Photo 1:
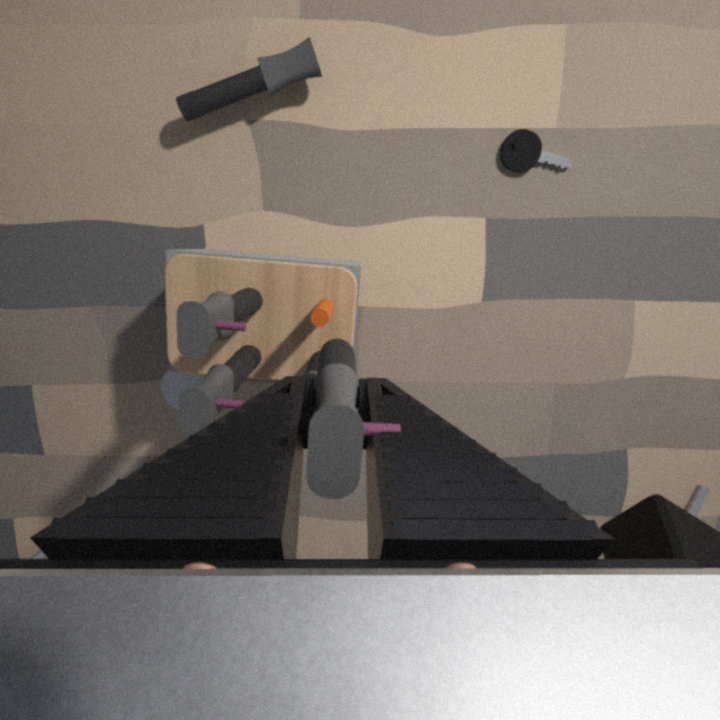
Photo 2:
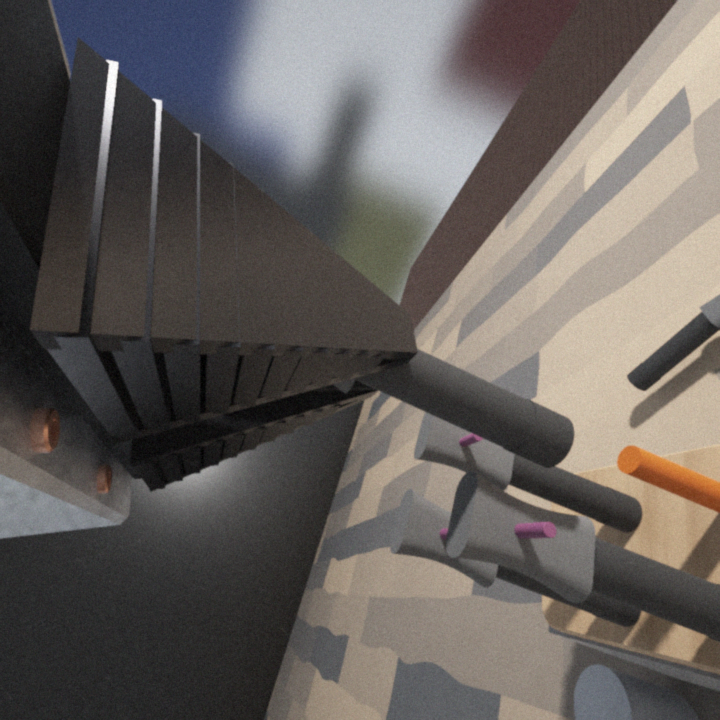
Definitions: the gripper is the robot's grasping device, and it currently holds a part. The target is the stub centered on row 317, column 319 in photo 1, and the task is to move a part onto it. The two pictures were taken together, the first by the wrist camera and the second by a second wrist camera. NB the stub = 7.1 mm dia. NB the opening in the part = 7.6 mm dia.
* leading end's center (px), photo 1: (337, 355)
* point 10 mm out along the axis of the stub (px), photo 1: (317, 322)
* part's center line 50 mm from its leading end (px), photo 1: (335, 407)
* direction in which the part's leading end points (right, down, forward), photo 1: [-0.05, -0.24, 0.97]
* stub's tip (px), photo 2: (628, 459)
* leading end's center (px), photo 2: (555, 442)
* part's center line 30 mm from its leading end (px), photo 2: (429, 384)
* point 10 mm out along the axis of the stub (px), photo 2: (593, 444)
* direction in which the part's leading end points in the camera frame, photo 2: [0.90, 0.41, 0.14]
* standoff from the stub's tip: 26 mm
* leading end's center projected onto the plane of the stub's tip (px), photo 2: (659, 485)
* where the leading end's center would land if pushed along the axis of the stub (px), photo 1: (339, 338)
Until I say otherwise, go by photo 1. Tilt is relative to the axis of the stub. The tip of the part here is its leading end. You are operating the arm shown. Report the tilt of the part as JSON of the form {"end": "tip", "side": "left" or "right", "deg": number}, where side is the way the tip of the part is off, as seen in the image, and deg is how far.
{"end": "tip", "side": "left", "deg": 2}
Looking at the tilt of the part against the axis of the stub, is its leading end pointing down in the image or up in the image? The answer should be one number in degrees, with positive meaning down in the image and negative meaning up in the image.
1
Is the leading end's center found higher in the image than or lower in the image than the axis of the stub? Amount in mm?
lower, 8 mm
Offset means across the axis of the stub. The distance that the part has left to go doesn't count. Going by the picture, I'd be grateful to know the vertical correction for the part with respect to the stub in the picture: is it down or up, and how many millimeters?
Up, 8 mm
